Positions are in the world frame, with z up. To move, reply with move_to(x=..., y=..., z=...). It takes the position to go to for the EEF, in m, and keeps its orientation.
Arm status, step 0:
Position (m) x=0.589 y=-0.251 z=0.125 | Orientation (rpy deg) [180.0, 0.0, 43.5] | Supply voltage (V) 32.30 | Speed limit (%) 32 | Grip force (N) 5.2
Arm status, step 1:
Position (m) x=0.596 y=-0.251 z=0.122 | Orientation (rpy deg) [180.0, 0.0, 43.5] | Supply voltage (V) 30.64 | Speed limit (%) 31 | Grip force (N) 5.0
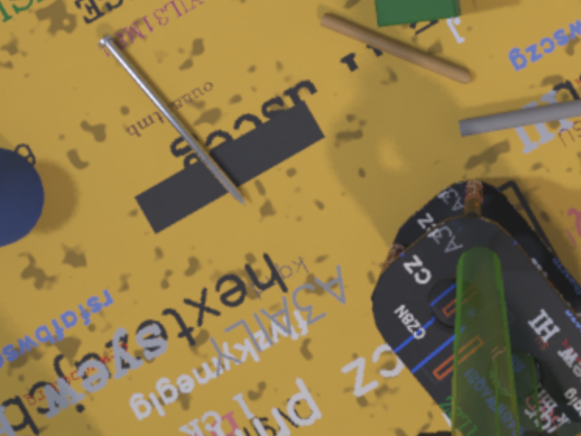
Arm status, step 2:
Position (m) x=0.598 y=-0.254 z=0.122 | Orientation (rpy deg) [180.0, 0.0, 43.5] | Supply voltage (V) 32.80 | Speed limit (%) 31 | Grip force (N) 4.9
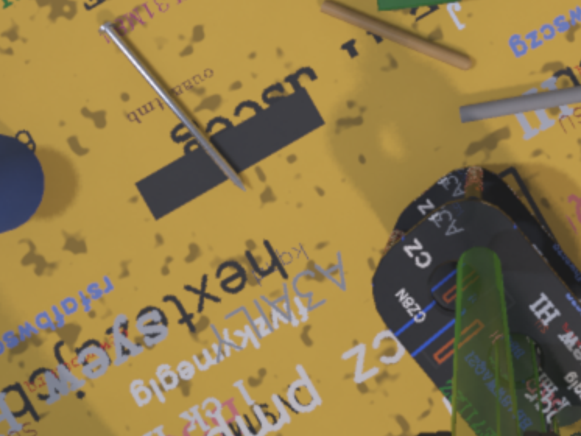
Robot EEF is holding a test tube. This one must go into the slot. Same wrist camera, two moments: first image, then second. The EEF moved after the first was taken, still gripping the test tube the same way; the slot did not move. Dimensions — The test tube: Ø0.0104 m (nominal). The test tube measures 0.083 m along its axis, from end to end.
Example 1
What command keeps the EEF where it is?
move_to(x=0.598, y=-0.254, z=0.122)
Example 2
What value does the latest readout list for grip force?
4.9 N
